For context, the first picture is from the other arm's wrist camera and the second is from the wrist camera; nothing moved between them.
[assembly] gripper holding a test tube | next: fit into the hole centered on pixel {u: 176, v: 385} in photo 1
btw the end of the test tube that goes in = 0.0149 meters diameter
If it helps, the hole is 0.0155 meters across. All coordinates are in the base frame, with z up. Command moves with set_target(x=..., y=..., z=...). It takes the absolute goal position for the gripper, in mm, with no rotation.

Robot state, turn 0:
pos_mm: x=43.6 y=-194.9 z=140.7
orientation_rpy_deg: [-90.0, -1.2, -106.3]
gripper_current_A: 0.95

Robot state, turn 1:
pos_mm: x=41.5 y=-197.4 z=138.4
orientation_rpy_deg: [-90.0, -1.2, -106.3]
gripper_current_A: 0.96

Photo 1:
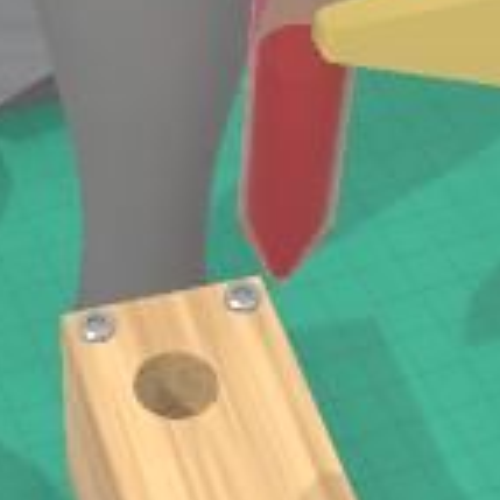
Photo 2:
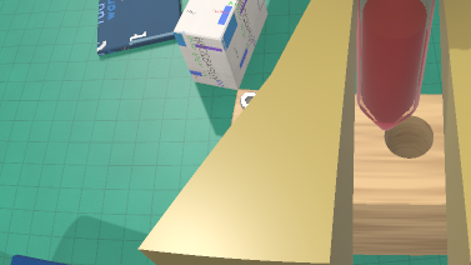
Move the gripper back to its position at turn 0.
set_target(x=43.6, y=-194.9, z=140.7)
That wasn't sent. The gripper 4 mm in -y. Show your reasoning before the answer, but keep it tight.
Now at x=41.5 y=-197.4 z=138.4
Move by x=0.0 y=-4.0 z=0.0
x: 41.5 + 0.0 = 41.5
y: -197.4 - 4.0 = -201.4
z: 138.4 + 0.0 = 138.4
Answer: set_target(x=41.5, y=-201.4, z=138.4)
